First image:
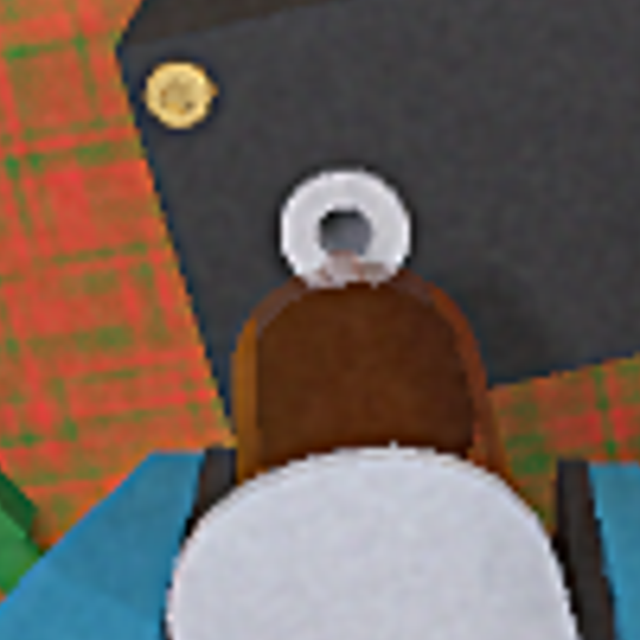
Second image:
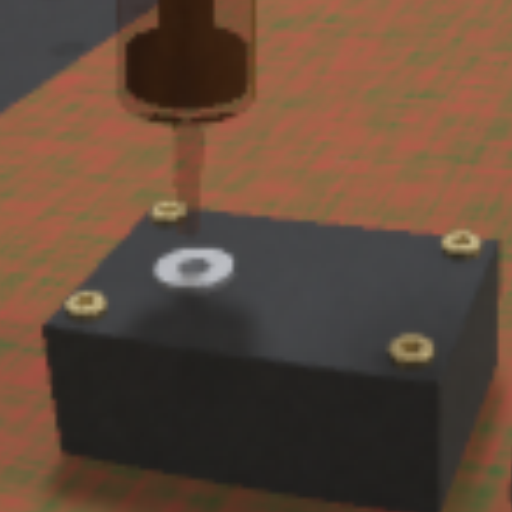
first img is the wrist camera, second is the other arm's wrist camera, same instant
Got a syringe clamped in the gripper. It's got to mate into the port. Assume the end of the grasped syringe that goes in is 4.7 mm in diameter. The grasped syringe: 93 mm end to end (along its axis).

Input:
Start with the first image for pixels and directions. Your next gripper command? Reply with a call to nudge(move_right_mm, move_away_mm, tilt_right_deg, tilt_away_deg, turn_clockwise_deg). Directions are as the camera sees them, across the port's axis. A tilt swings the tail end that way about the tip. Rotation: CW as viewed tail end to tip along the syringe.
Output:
nudge(0.0, -0.6, -5, 0, 0)

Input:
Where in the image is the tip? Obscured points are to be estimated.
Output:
(341, 265)

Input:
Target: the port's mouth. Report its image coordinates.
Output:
(344, 233)

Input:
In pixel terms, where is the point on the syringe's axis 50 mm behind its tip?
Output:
(377, 525)

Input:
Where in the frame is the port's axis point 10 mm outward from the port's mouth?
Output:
(340, 272)

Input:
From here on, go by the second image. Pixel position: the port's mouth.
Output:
(194, 266)

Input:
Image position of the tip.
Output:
(188, 230)

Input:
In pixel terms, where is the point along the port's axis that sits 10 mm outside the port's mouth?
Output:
(189, 212)

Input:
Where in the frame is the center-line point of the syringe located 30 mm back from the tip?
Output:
(187, 60)

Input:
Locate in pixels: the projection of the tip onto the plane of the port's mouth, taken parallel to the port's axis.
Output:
(192, 268)

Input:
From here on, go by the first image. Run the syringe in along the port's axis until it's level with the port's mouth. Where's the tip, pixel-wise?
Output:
(344, 239)

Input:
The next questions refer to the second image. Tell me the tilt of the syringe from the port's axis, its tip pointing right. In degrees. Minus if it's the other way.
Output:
-4

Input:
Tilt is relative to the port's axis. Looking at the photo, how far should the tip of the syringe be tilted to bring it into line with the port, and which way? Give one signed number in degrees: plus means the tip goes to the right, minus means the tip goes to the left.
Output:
4°

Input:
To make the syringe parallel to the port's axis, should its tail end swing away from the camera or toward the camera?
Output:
Away

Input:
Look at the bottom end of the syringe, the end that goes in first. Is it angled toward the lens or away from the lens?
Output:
away
